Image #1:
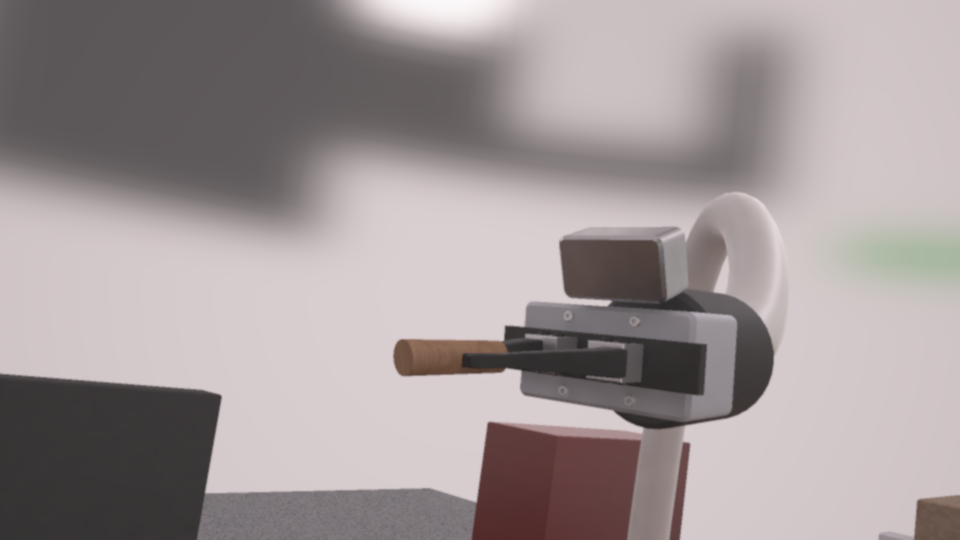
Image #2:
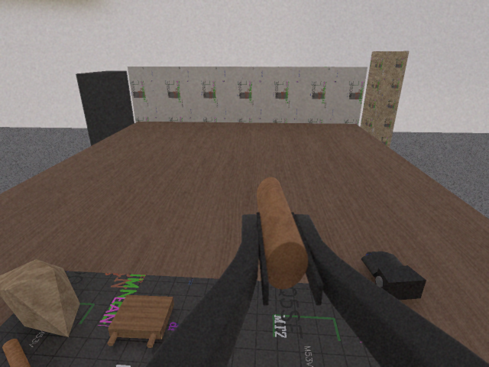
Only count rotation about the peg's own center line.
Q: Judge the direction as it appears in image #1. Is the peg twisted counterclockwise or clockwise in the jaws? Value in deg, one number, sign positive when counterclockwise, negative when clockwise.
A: 15

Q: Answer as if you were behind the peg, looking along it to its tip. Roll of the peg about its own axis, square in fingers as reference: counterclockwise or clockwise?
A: clockwise

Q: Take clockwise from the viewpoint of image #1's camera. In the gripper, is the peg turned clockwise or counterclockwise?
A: counterclockwise

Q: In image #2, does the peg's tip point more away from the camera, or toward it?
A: away

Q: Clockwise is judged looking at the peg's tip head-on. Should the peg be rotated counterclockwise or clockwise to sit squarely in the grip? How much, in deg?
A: clockwise, 15 degrees
